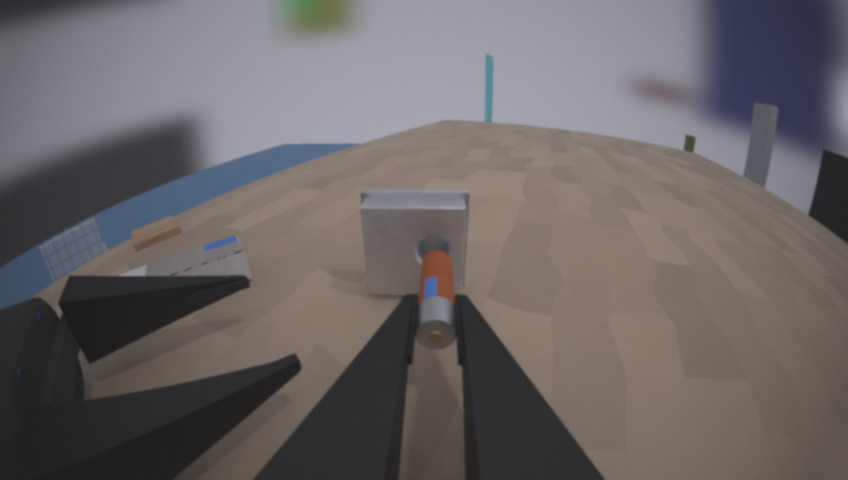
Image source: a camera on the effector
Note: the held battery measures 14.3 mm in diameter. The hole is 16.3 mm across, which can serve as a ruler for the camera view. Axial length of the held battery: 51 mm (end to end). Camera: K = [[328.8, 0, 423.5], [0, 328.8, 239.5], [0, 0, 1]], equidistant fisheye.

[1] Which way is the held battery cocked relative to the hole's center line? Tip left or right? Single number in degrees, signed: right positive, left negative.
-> 0
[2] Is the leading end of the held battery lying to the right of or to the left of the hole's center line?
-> Right
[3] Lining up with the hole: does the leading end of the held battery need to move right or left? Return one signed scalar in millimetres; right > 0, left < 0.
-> -1.7
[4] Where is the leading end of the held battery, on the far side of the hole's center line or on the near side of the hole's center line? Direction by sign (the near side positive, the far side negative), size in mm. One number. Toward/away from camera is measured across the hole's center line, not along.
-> 0.0
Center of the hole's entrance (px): [433, 251]
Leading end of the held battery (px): [436, 263]
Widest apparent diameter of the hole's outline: 32 px
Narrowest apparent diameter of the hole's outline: 29 px
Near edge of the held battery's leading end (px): [437, 250]
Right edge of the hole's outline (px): [449, 252]
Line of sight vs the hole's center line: 28 degrees
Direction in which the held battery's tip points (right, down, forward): [0.04, -0.43, 0.90]
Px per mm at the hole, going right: 2.0
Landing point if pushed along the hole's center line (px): [437, 251]
